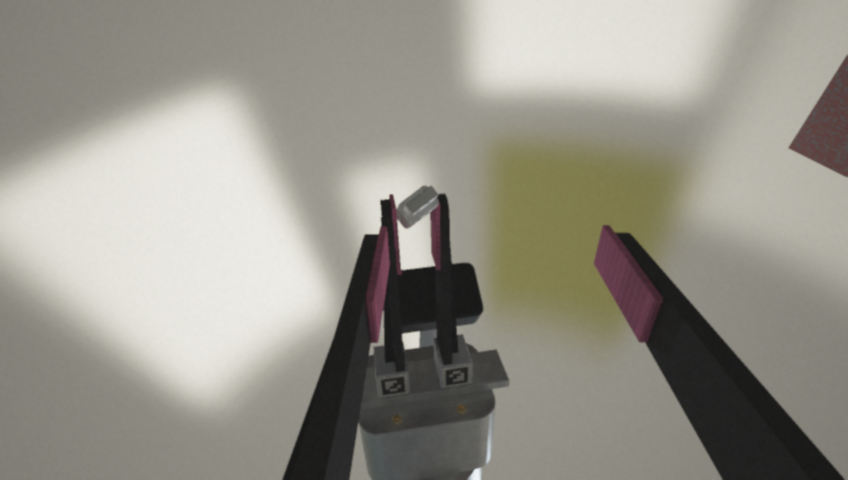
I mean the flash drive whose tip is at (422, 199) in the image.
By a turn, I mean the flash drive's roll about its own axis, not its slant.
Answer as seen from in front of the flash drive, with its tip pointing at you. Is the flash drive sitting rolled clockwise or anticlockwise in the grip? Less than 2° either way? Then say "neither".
anticlockwise
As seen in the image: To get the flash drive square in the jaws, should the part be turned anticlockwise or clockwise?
clockwise
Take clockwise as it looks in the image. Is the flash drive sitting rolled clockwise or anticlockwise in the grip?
anticlockwise
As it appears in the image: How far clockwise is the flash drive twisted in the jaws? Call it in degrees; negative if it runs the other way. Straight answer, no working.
-31
